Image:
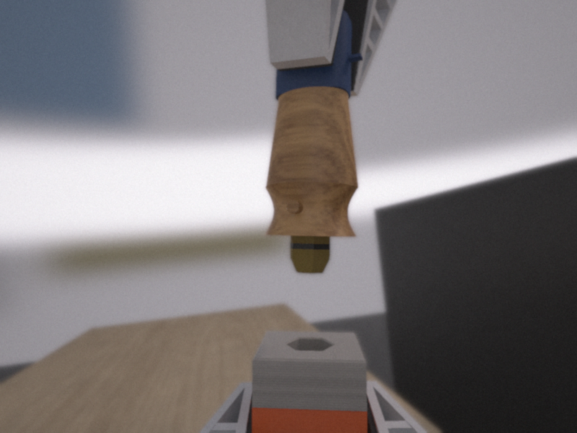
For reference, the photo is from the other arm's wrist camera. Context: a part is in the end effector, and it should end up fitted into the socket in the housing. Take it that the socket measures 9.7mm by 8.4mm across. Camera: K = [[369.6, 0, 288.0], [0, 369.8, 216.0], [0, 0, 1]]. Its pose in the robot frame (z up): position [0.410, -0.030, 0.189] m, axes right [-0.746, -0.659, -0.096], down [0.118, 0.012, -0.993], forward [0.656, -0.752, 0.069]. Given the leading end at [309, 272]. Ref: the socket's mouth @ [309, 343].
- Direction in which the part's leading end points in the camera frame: [-0.02, 1.00, -0.06]
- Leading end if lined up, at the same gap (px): [309, 273]
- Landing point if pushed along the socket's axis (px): [309, 340]

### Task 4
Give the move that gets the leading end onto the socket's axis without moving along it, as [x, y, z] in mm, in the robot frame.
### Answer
[-1.3, 1.6, -0.1]

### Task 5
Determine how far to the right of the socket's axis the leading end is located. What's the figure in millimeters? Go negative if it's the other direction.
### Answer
0.0

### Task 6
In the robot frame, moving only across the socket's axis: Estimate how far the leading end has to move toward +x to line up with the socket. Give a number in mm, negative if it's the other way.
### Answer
-1.3

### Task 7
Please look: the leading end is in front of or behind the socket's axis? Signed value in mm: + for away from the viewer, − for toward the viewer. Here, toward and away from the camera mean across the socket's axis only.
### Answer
2.1

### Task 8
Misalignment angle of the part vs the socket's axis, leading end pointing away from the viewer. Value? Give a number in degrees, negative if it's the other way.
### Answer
-1

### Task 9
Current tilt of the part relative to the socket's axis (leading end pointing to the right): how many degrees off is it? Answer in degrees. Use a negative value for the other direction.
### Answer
-1

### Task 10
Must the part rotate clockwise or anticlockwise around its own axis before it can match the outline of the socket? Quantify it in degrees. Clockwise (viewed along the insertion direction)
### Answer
Anticlockwise, 19°
